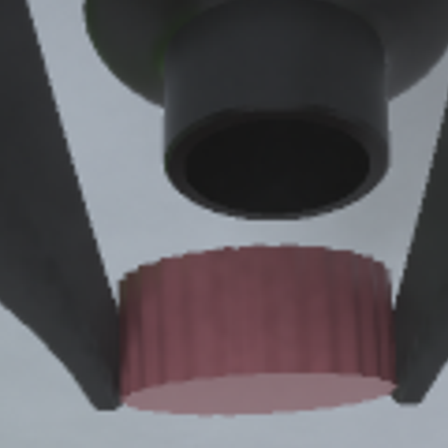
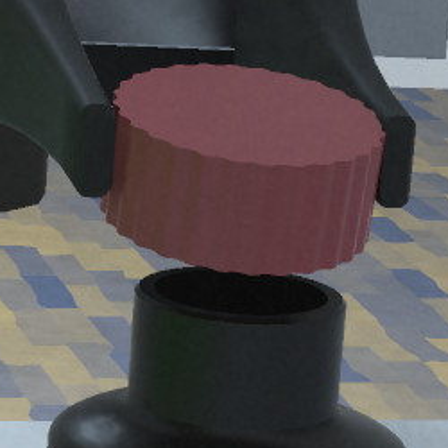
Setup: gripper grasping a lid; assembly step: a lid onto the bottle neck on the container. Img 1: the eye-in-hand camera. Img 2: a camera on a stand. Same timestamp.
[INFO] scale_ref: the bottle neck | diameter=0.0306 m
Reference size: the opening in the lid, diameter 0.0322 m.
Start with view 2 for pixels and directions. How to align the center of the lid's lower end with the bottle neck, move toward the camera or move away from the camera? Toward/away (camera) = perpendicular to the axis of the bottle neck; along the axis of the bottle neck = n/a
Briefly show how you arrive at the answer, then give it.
View 2: leading end at (234, 219), bottle neck at (240, 291)
View 1: leading end at (254, 283), bottle neck at (277, 170)
Let g be the gap along the axis, d the offset away from view 2's camera, and s the offset to the right in view 2
s ≈ -1.8 mm
In view 2 it looks 10.1 mm out along the axis: 0.97 g + 0.25 d = 10.1
In view 1 it looks 15.1 mm out along the axis: 0.87 g - 0.48 d + 0.1 s = 15.1
Solving: g = 12.7 mm, d = -8.8 mm
Answer: Away
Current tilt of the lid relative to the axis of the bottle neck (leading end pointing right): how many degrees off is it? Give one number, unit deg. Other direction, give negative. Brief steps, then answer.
Leading end at (234, 219)
10 mm back along its center line: (243, 152)
If it were straight, that would be at (239, 149)
The difference has a component of 4.5 px right
At about 7.22 px/mm, that's 4.5 / 7.22 = 0.6 mm
Its rear end leans asin(0.6 / 10) = 3° that way, so its leading end points left
Answer: -3
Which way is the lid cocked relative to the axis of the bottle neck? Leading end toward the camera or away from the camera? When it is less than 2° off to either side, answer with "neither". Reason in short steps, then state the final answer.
If it were straight, the lid would be seen about 77° from end-on
It's seen about 68° from end-on
Its rear end leans 77 - 68 = 9° toward the camera, so its leading end points away from the camera
Answer: Away
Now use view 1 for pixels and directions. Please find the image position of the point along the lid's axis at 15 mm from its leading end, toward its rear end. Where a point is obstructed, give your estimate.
(259, 390)
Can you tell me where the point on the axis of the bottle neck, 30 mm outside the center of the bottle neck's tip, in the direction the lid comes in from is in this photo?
(282, 381)
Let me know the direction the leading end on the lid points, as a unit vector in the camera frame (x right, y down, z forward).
[-0.05, -0.99, 0.10]
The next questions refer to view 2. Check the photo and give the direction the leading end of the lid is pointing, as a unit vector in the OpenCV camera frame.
[-0.13, 0.90, 0.41]
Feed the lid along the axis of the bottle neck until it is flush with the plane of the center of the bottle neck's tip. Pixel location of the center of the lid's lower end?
(227, 306)
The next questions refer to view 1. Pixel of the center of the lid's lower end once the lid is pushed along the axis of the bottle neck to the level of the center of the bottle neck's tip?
(252, 200)
